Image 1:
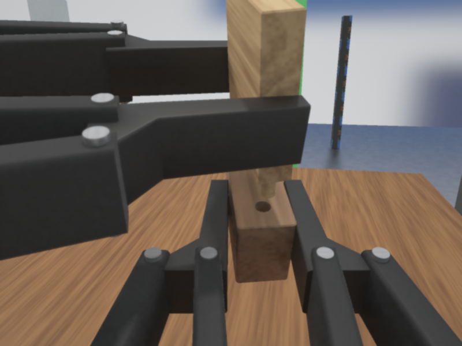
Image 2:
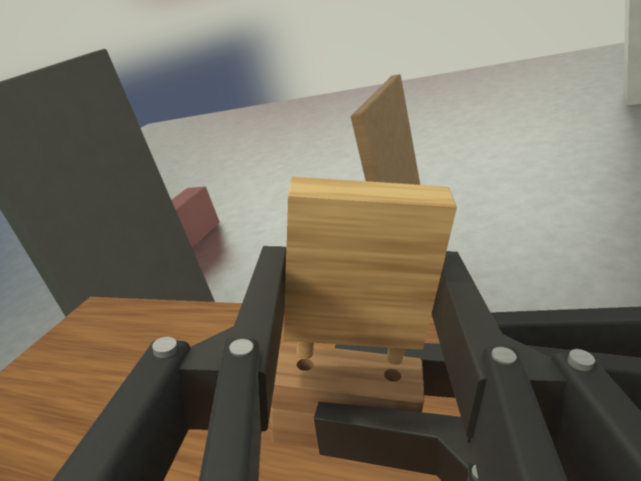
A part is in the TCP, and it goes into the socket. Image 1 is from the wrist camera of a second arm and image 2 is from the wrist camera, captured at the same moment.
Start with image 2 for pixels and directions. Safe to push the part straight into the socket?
Not yet. Swing the part's back end 3° away from the camera, pivoting on its tip. Roll it 6° clockwise, as seen from its back end. Then slide it straight in.

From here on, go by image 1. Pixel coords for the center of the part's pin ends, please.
(256, 168)

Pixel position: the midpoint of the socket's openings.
(256, 181)

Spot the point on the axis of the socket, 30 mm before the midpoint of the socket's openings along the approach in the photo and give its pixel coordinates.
(261, 105)

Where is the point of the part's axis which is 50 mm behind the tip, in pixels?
(259, 22)

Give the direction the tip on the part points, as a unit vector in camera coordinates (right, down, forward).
[0.03, 0.78, 0.62]

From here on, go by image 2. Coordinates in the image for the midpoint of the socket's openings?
(348, 369)

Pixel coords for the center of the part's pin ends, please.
(349, 357)

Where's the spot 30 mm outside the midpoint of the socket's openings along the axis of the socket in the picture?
(355, 292)

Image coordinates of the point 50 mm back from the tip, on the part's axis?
(367, 218)

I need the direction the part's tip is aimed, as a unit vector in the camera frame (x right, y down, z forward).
[-0.06, 0.83, 0.55]

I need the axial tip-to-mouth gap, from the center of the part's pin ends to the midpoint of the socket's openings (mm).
5.5 mm

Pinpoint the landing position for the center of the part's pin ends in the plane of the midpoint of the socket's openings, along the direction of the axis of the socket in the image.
(348, 370)

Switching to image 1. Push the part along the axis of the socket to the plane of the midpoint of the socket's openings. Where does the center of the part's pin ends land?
(256, 181)
